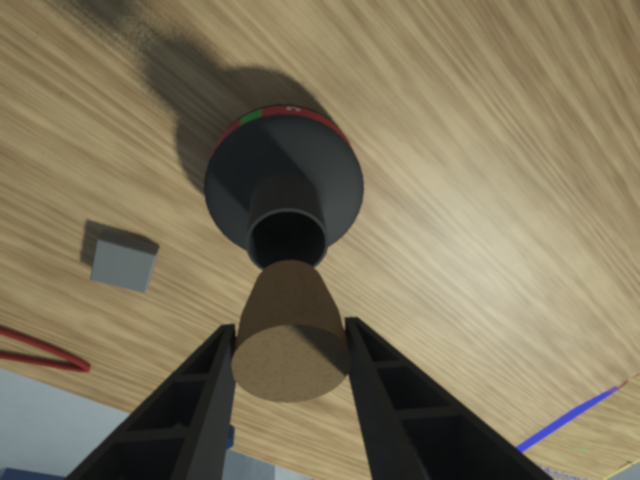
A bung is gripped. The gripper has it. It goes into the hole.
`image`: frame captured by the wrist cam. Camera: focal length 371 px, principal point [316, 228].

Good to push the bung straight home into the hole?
Yes. It's lined up and straight, so slide it straight in.
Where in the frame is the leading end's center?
[289, 287]
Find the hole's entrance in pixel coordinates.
[287, 244]
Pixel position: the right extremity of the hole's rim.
[325, 243]
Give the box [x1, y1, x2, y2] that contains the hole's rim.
[248, 211, 325, 274]
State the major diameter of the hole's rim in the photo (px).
77 px
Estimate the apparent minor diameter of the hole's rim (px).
63 px
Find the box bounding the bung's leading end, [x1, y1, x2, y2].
[254, 260, 323, 312]
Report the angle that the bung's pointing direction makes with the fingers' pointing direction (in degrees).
17°
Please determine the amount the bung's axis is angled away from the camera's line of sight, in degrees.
41°
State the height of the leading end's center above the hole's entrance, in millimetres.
26.5 mm
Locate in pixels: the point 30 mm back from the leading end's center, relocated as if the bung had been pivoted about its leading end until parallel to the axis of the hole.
[292, 358]
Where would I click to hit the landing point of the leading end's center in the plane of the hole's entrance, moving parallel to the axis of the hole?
[287, 244]
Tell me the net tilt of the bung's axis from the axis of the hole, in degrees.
0°
